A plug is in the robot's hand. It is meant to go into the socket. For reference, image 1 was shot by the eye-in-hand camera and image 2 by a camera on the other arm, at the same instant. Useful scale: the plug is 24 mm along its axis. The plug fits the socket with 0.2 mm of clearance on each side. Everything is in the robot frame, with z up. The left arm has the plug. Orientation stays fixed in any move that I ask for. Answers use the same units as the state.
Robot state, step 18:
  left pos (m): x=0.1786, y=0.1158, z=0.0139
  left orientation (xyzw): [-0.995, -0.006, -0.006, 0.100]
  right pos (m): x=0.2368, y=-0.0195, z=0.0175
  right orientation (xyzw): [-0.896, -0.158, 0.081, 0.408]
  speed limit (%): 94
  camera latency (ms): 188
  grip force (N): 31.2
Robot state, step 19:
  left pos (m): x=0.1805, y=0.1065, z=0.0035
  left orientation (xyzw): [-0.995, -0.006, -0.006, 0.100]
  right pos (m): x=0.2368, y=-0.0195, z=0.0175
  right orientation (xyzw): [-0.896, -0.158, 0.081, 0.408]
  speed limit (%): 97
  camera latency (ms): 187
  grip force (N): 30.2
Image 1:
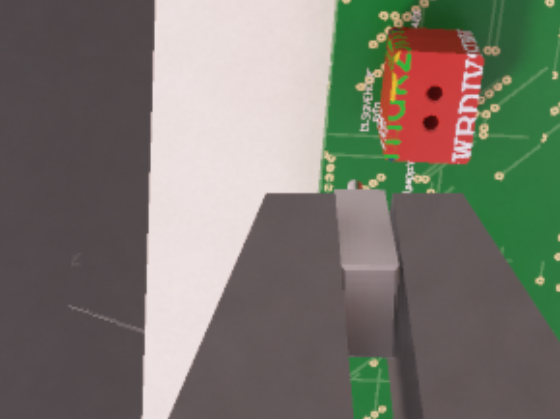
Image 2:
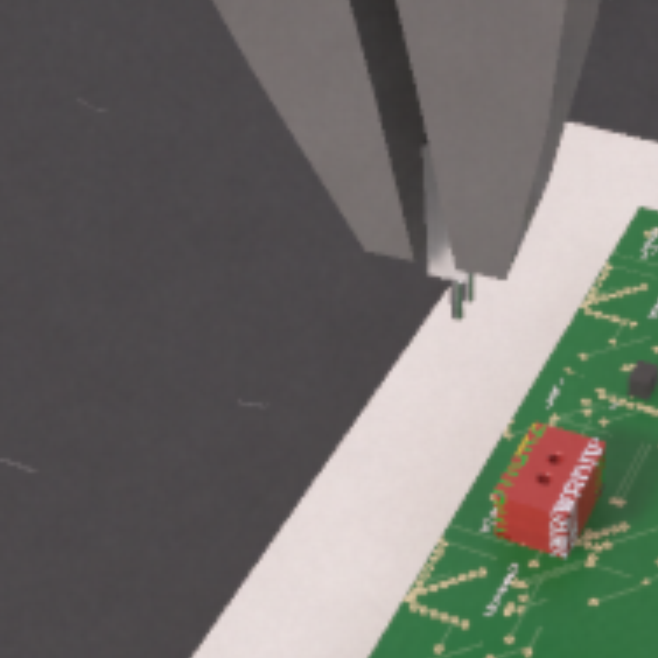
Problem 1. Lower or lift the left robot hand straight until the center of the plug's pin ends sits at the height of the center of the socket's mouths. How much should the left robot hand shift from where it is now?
x=0.0000, y=0.0000, z=-0.0227
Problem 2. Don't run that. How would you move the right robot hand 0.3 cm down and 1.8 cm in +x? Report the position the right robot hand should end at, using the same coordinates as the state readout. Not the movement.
x=0.2548, y=-0.0195, z=0.0145
